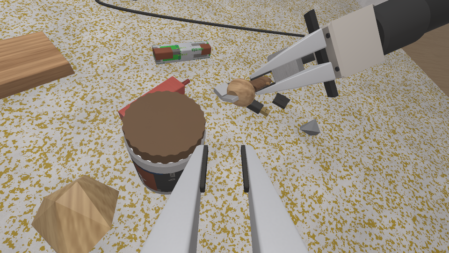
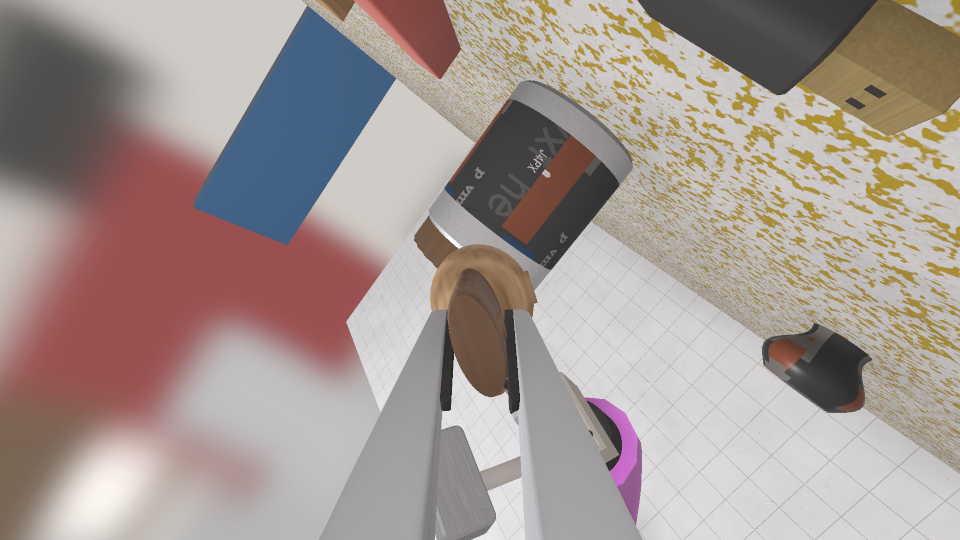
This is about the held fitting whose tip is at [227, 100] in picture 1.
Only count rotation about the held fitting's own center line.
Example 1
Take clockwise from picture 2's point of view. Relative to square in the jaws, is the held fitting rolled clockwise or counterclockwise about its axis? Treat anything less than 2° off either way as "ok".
counterclockwise
